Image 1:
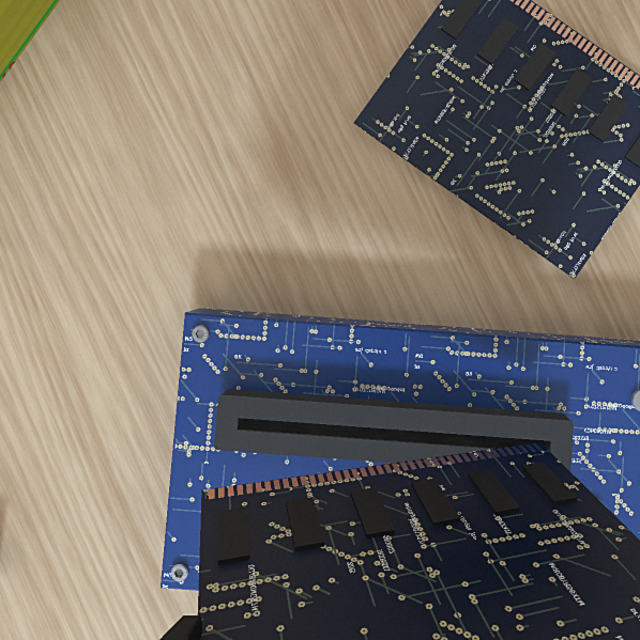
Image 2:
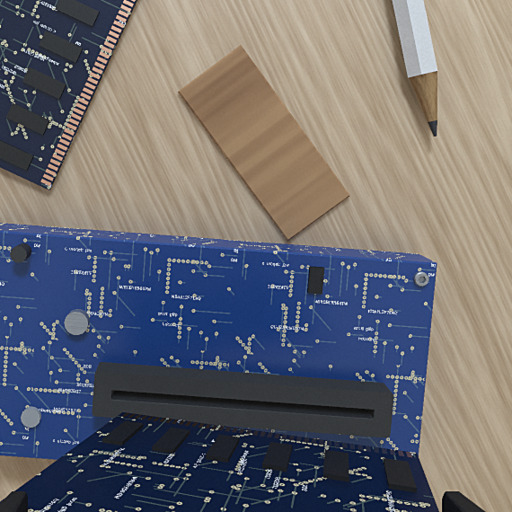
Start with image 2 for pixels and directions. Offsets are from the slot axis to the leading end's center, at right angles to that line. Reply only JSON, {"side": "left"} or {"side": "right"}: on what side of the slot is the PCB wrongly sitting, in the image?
{"side": "right"}

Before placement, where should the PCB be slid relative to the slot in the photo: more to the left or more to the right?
It should be slid more to the left.

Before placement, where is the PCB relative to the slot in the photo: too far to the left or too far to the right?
It's too far to the right.

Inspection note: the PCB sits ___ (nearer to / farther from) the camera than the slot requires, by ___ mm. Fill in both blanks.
Nearer to, 1.2 mm

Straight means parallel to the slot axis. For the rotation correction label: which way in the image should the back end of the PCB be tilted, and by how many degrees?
Right, 14°

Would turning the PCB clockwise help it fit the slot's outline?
Yes.

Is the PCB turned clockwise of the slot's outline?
No.

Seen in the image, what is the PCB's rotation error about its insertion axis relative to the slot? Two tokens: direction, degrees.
anticlockwise 4

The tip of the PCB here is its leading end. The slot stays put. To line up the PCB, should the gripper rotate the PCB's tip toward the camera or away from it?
Rotate the tip 16° toward the camera.

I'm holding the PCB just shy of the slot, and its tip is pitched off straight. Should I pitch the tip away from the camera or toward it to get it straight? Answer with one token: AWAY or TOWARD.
TOWARD
